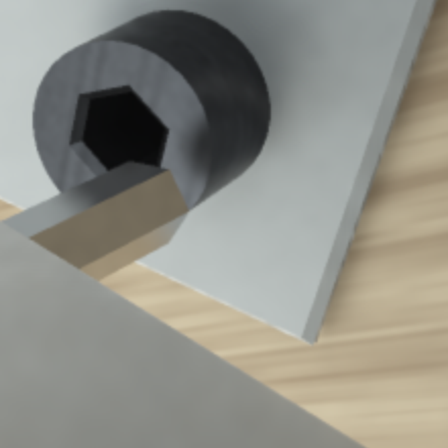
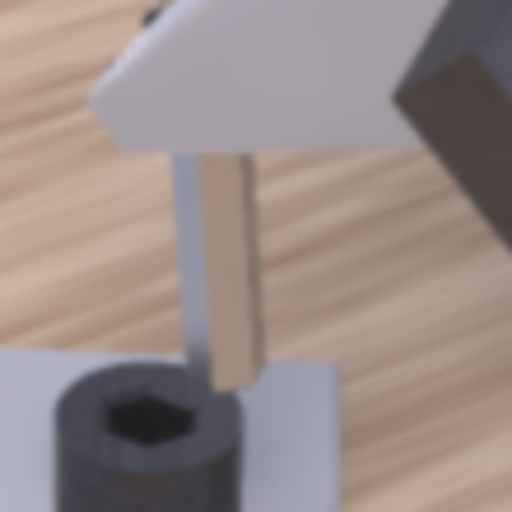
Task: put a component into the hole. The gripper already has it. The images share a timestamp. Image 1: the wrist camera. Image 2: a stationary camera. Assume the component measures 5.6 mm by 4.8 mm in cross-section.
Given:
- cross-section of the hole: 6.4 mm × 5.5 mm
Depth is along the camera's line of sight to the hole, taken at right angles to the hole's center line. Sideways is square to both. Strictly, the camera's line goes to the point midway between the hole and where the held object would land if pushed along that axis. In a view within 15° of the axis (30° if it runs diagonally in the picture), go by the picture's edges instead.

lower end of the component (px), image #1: [152, 200]
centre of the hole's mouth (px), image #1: [117, 137]
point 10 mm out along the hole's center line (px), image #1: [28, 189]
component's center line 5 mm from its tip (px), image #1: [102, 225]
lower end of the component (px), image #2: [226, 374]
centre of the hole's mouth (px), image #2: [149, 415]
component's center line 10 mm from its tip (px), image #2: [218, 248]
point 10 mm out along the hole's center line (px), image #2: [151, 293]
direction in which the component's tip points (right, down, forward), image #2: [0.05, 0.85, 0.52]
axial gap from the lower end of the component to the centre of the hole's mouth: 4.2 mm
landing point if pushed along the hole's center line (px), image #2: [225, 425]
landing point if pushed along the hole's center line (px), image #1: [187, 177]
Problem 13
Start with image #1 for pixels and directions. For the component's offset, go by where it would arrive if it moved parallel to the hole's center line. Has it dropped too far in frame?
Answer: Yes
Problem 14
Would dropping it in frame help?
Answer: No
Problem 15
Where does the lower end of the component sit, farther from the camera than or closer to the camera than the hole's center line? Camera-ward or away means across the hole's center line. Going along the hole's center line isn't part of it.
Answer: closer
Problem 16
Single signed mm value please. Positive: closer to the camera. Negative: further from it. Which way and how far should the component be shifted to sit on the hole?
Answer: -2.7
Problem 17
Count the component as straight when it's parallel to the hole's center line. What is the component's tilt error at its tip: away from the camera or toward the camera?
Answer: The tip is off by 2.1° toward the camera.
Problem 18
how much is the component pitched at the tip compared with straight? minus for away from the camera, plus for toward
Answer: +2.1°
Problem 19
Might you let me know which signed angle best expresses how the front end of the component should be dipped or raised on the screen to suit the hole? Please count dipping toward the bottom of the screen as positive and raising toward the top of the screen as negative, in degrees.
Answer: -4.4°
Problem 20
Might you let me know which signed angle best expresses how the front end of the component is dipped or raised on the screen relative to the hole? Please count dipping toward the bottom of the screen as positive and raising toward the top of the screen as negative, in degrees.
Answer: +4.4°
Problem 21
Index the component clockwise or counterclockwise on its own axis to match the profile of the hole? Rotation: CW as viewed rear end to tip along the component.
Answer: counterclockwise
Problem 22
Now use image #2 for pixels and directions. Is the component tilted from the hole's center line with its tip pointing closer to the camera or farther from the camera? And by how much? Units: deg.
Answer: 1.3° closer
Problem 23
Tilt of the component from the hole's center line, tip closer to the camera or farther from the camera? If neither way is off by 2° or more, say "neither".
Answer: neither
